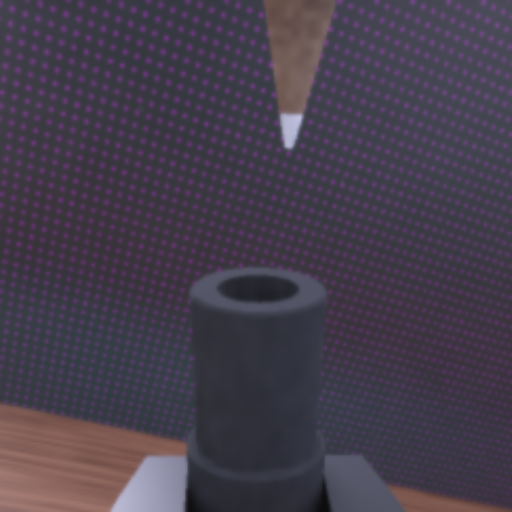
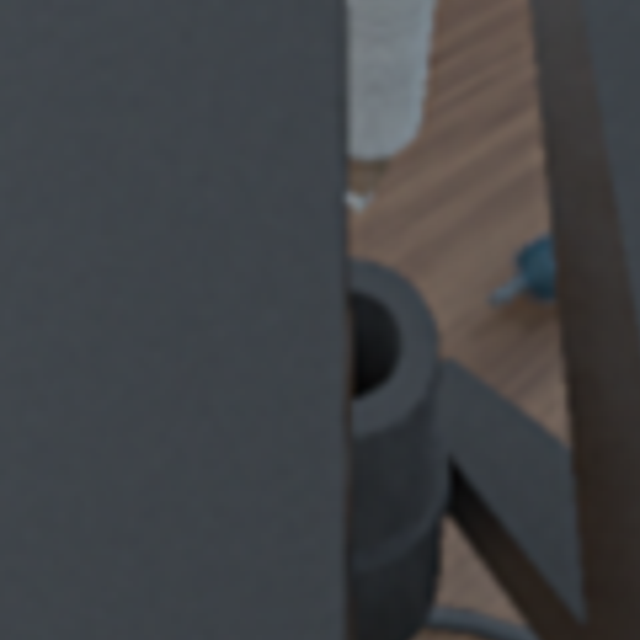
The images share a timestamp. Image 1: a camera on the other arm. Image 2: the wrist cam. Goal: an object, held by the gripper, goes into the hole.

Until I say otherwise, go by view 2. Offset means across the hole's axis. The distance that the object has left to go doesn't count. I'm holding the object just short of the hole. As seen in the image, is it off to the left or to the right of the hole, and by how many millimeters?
To the right, 1 mm
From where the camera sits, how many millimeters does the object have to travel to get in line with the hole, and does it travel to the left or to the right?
1 mm, to the left
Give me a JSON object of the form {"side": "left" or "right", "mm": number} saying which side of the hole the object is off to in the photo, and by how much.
{"side": "right", "mm": 1}
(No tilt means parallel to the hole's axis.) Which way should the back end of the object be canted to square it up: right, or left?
It should be canted left.
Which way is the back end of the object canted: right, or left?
It's canted right.
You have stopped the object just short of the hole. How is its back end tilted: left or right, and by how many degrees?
Right, 2.6°
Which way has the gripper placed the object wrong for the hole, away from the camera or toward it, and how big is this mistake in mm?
Away from the camera, 4 mm.
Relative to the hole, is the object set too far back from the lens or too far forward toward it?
Too far back from the lens, 4 mm.
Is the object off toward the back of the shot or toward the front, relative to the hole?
Toward the back
